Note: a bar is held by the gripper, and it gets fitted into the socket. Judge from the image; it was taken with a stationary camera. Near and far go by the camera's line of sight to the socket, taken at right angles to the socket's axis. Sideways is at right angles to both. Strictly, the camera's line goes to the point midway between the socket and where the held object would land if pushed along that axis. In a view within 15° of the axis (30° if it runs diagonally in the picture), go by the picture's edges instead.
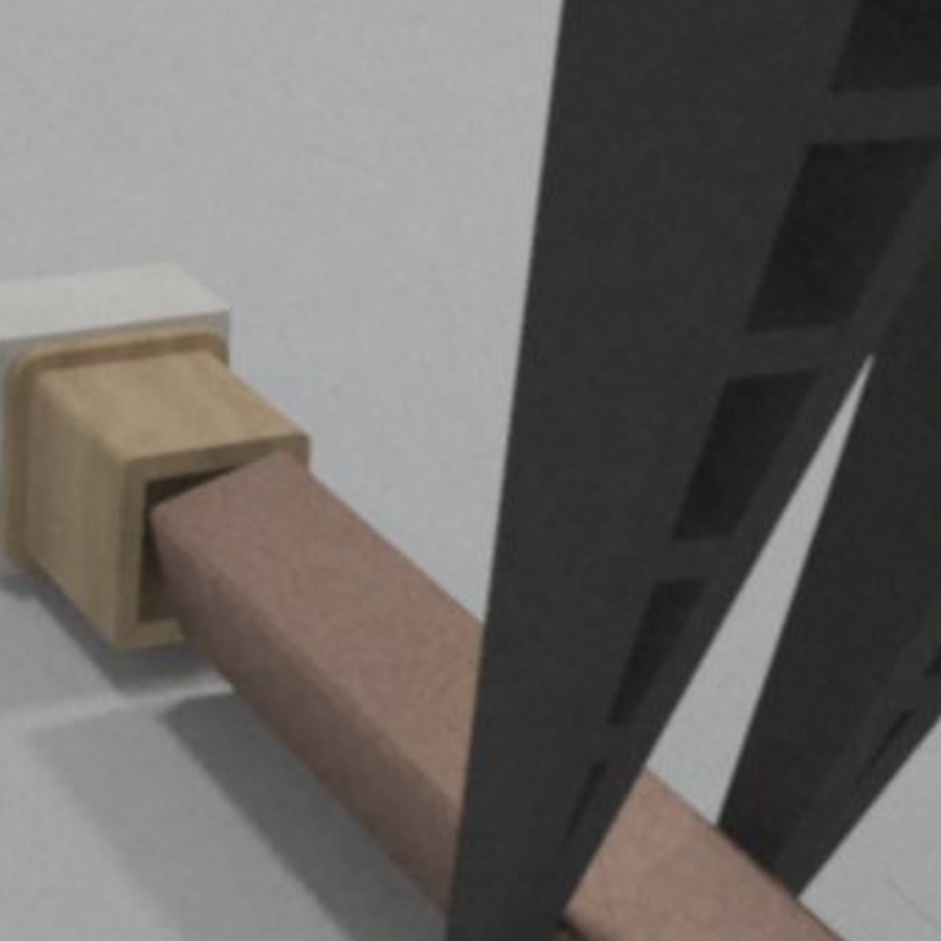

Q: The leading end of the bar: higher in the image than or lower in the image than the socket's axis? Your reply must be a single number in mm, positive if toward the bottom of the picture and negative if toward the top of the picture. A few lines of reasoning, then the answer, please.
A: Tip at (234,544), socket at (212,541)
Gap along the axis ≈ 4.1 mm
Pushed straight in, it lands at (214,525)
Its miss has a component of 13.5 px toward the top of the picture
Scale that way ≈ 10.42 px/mm
Offset = 13.5 / 10.42 = 1.3 mm
Answer: -1.3
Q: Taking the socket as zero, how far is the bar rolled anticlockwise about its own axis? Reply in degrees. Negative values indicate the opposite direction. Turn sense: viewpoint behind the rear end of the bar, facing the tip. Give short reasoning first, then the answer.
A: Across its tip, its midline runs from (165,575) to (303,512)
Matched to the socket, that would run from (163,555) to (304,532)
So it's rolled about 17° anticlockwise
Answer: +17
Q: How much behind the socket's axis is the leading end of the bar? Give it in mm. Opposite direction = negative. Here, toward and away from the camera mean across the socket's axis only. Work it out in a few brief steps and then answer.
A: Tip at (234,544), socket at (212,541)
Gap along the axis ≈ 4.1 mm
Pushed straight in, it lands at (214,525)
Its miss has a component of 9.4 px toward the viewer
Scale that way ≈ 8.27 px/mm
Offset = 9.4 / 8.27 = 1.1 mm
Answer: -1.1
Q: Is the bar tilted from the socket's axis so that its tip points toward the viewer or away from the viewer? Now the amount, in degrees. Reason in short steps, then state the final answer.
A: Tip at (234,544)
50 mm back along its center line: (518,819)
If it were straight, that would be at (527,819)
The difference has a component of 5.9 px toward the viewer
At about 9.12 px/mm, that's 5.9 / 9.12 = 0.6 mm
Its rear end leans asin(0.6 / 50) = 1° that way, so its tip points away from the viewer
Answer: Away, 1°
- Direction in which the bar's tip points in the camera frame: [-0.37, -0.29, 0.88]
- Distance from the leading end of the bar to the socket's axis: 1.7 mm
